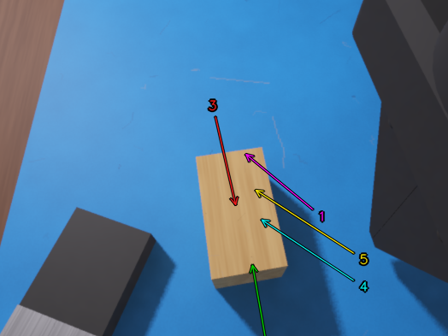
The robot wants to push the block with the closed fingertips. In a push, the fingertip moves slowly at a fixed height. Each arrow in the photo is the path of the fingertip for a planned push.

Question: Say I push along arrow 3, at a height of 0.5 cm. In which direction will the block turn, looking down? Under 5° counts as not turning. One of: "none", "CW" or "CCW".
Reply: none
